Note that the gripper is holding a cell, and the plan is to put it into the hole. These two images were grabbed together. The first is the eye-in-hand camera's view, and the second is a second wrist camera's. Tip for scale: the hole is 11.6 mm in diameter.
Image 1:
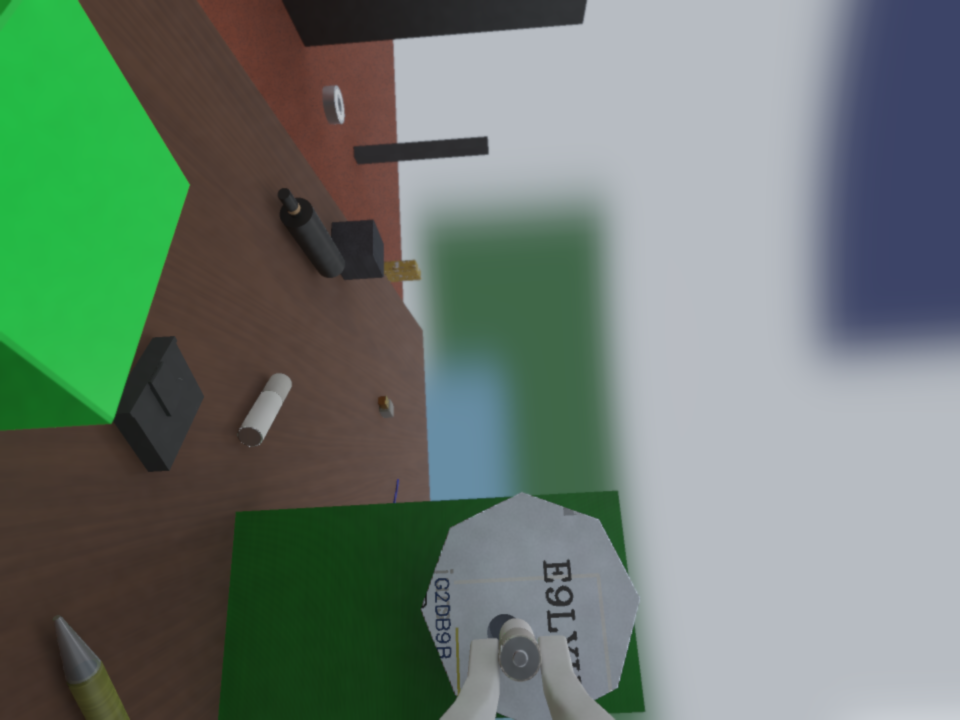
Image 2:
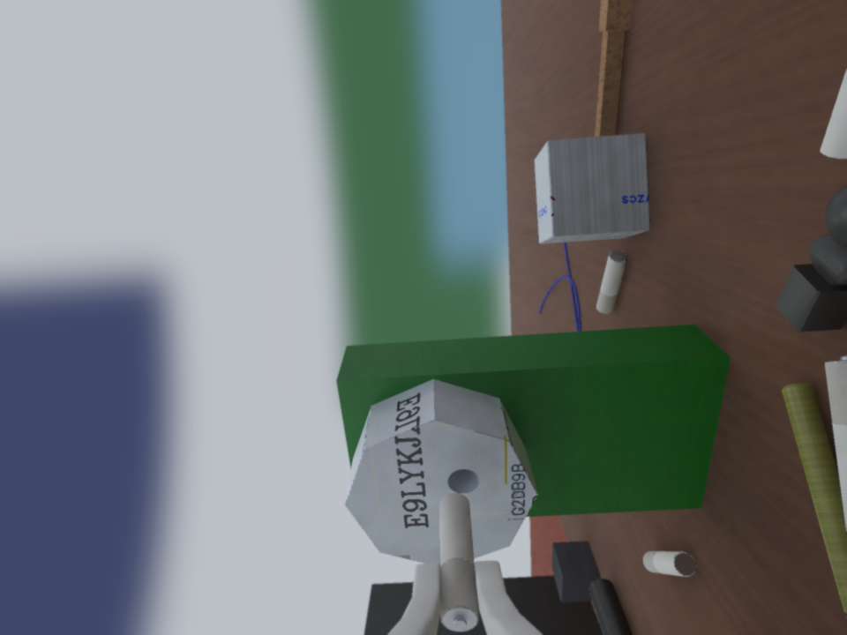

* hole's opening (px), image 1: [504, 632]
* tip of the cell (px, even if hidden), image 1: [516, 636]
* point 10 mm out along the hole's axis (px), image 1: [504, 636]
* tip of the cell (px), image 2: [454, 503]
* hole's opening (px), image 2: [463, 481]
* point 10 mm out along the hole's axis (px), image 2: [465, 501]
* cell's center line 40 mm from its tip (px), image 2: [459, 606]
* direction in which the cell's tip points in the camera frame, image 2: [0.02, -0.40, 0.91]
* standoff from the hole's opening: 11 mm
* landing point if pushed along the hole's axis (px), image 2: [453, 481]
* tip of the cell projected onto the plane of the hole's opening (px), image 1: [516, 633]
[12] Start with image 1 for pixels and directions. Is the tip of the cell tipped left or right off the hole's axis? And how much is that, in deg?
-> left, 1°
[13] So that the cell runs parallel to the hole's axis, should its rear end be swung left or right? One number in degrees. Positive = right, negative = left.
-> -1
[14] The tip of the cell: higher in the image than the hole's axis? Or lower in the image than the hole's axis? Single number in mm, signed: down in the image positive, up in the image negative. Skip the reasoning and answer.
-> 0
